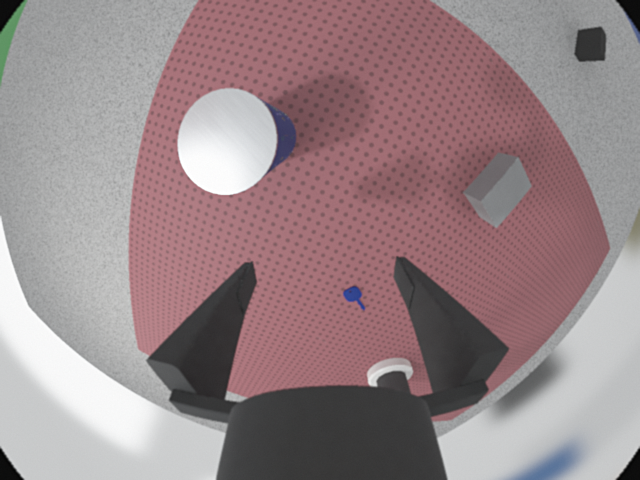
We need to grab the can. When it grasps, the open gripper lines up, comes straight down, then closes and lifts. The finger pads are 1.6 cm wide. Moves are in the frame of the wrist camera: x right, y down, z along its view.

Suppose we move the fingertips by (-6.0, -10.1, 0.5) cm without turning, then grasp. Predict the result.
It's held firmly, and lifts cleanly.

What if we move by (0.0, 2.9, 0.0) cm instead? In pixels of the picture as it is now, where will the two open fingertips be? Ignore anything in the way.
(257, 314) and (392, 309)

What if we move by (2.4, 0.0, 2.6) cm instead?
(296, 267) and (413, 262)

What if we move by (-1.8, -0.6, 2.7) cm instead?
(241, 258) and (359, 254)

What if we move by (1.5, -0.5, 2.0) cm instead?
(282, 261) and (404, 257)

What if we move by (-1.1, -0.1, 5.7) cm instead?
(260, 261) and (362, 258)

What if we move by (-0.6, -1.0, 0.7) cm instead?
(249, 255) and (383, 251)

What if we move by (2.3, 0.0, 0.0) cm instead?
(290, 272) and (425, 265)

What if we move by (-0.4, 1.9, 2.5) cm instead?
(260, 291) and (378, 287)
